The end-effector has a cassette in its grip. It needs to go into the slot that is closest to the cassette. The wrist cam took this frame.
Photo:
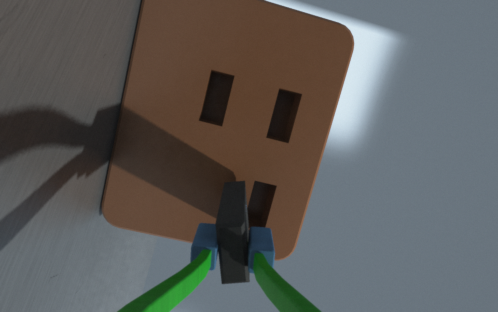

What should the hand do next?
Tilt the cassette's back end 4° right, pivoting on its tip. Roll it 19° clockwise, as seen from its back end. Move the cassette 11.6 mm right and 5.0 mm away from the camera. Then guide it straight in.
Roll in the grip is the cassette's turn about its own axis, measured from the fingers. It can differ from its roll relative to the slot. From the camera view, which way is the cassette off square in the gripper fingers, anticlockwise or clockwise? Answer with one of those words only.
anticlockwise
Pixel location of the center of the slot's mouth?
x=259, y=206
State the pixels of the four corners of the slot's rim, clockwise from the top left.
x=254, y=180, x=276, y=185, x=264, y=231, x=242, y=226
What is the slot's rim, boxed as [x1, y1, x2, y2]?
[242, 180, 276, 231]
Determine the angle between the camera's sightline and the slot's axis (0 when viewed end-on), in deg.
19°
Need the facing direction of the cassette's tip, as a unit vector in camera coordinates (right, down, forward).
[-0.01, -0.21, 0.98]
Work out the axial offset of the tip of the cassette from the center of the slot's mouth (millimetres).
1.4 mm
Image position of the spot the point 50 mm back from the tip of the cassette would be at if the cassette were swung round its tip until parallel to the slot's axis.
x=241, y=241
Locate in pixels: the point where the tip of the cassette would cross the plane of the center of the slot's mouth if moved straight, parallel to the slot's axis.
x=236, y=202
